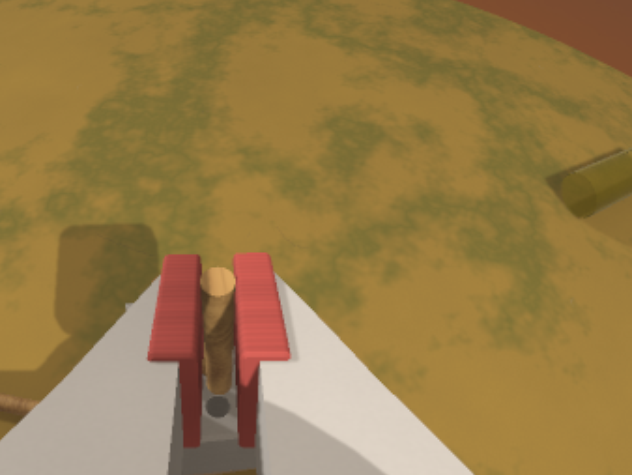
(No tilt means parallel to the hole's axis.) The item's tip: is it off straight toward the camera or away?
Away, by 5°.
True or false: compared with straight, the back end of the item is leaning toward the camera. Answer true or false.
true
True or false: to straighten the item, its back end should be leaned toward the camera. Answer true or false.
false
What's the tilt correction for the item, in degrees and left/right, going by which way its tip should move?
4° left
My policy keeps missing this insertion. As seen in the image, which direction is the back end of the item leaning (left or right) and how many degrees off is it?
Left, 4 degrees
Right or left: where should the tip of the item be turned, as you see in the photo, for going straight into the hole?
left
